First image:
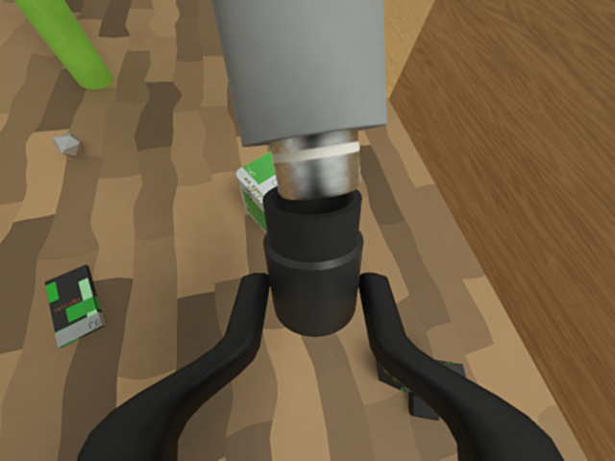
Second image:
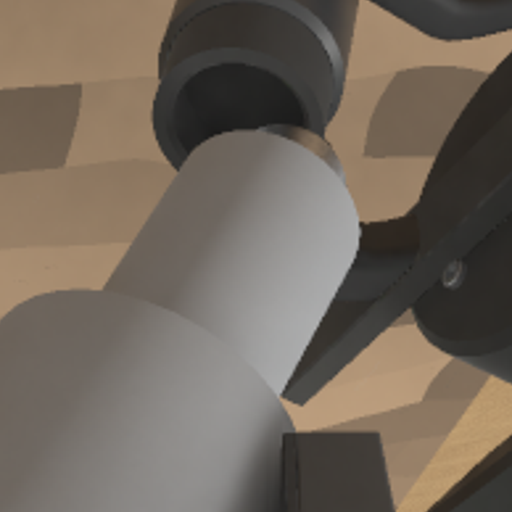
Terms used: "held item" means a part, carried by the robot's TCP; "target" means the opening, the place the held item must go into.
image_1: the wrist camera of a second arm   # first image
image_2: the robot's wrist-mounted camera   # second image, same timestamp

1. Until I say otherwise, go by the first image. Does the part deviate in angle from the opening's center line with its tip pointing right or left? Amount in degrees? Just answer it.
Right, 6°
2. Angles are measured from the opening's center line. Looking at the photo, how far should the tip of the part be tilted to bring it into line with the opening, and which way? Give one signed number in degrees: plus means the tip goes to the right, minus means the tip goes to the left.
-6°
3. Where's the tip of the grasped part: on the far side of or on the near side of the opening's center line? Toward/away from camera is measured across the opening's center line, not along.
Near side
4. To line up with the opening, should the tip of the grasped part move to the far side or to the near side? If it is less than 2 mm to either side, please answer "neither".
Far side
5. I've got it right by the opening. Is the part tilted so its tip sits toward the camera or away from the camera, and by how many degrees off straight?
Tip toward the camera, 11°
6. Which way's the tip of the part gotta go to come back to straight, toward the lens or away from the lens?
Away
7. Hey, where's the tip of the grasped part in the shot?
x=319, y=189
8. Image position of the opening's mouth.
x=311, y=195
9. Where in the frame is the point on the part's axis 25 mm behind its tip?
x=300, y=34
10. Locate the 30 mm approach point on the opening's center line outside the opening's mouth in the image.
x=307, y=33
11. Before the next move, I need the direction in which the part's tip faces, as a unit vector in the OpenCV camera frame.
[0.14, 0.93, 0.35]
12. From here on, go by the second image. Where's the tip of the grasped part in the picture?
x=291, y=174
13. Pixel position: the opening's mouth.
x=237, y=126
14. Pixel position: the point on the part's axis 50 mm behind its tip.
x=141, y=426
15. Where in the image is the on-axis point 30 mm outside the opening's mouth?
x=200, y=271
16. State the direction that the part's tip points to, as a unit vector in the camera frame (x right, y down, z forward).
[0.38, -0.72, 0.57]
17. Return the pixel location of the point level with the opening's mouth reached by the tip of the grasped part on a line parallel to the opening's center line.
x=296, y=152
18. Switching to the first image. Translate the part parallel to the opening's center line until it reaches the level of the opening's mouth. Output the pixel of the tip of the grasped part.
x=319, y=211
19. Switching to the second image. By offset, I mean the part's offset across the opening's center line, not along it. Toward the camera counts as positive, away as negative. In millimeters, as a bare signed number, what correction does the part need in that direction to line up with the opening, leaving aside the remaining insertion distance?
1.9
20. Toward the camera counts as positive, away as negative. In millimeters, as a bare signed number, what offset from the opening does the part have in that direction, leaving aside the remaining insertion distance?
-1.9
